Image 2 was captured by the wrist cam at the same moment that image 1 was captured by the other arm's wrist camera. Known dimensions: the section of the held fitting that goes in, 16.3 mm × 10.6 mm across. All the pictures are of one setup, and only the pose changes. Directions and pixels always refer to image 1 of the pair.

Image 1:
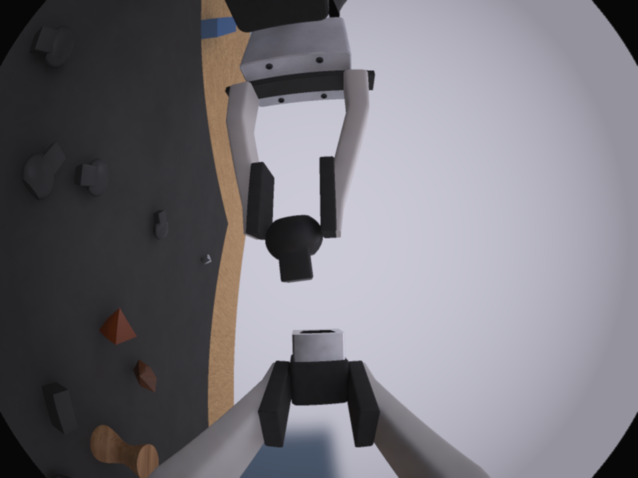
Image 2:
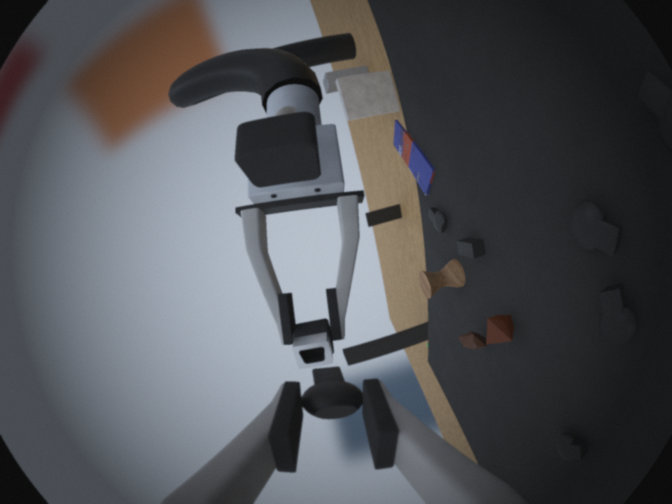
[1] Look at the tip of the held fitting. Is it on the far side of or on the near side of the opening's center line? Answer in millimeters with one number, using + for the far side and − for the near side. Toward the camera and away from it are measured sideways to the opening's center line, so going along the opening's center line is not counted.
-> -1.9
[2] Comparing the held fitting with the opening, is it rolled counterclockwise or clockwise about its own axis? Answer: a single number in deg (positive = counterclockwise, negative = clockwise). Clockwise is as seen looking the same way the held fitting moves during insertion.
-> -10.5
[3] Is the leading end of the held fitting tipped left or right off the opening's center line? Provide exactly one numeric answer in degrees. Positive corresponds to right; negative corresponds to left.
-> +6.3
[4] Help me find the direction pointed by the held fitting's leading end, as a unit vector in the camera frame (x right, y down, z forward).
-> [0.13, 0.96, -0.26]

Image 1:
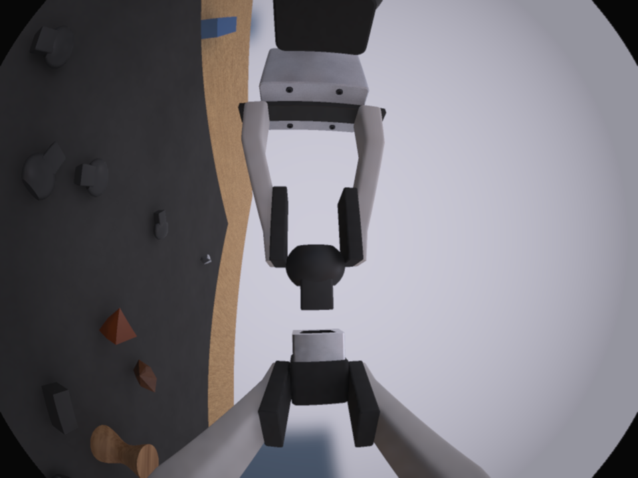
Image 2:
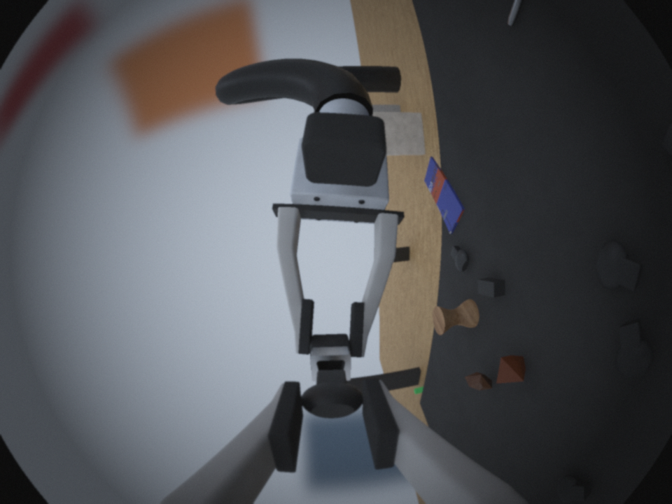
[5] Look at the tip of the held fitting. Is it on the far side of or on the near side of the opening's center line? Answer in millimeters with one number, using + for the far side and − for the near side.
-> 0.0
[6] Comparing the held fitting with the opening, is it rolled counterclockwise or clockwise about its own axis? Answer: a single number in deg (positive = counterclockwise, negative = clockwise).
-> 0.0
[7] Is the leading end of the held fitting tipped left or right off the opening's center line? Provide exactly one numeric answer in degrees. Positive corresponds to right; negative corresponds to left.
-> 0.0
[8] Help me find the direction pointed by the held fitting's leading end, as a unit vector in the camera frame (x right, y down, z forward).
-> [0.03, 0.96, -0.28]

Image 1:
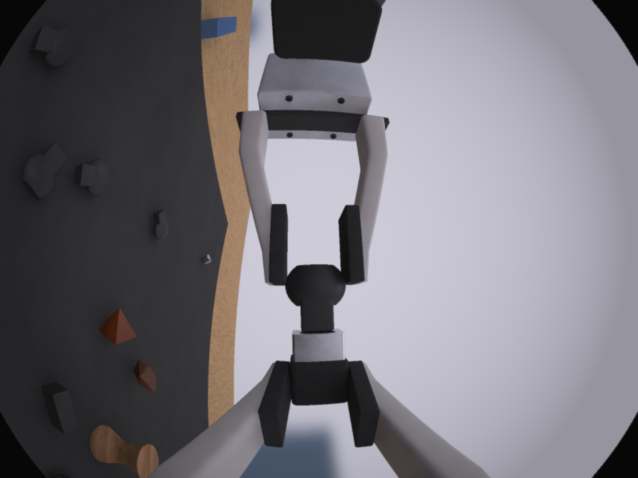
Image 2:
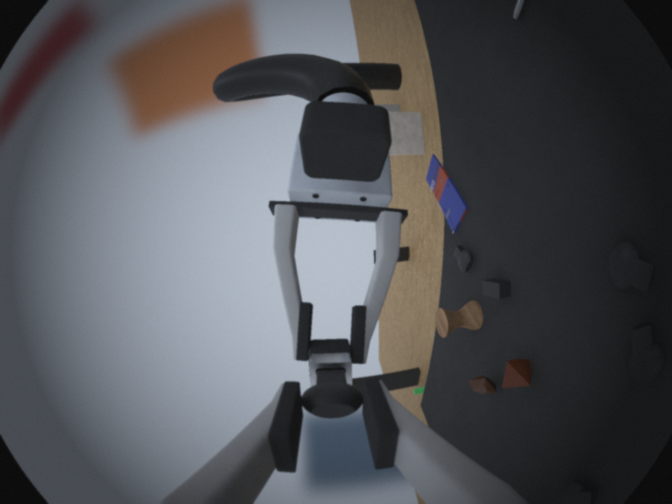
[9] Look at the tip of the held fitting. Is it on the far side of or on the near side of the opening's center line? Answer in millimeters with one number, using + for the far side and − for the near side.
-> -0.1
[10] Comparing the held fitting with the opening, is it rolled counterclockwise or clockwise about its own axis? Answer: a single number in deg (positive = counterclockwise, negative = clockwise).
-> 0.0
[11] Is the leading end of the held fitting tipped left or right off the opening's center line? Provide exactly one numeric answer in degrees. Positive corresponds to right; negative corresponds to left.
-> +0.2
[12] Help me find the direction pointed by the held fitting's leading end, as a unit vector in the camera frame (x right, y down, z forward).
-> [0.03, 0.96, -0.28]

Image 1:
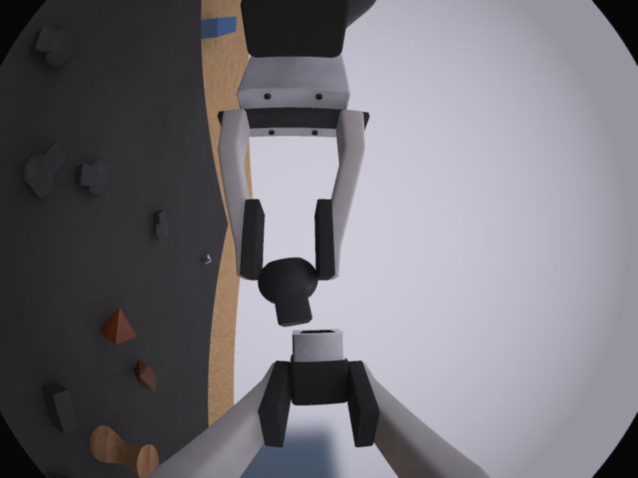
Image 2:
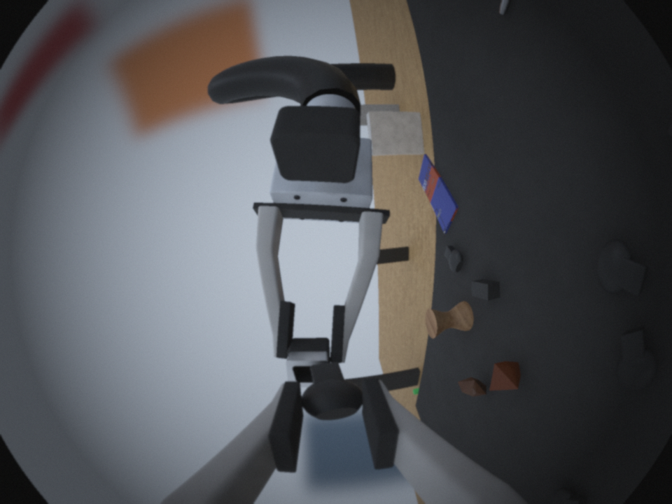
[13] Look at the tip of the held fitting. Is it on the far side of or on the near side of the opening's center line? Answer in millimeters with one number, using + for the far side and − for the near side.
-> -6.1
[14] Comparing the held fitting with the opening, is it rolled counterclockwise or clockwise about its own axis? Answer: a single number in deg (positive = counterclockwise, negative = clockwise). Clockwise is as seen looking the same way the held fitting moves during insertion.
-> 0.0
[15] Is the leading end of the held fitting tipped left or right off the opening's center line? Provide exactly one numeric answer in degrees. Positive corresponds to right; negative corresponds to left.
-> +10.3
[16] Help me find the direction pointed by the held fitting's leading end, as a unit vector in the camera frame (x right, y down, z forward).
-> [0.22, 0.85, -0.49]
